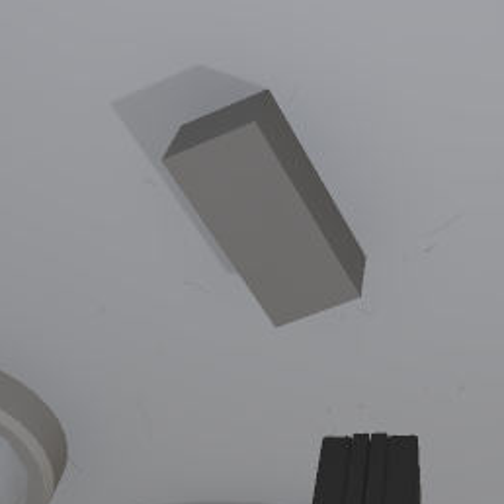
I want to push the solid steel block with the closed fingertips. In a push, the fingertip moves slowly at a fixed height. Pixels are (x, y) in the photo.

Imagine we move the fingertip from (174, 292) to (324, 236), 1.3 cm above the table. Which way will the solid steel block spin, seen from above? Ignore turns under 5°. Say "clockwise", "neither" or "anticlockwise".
anticlockwise
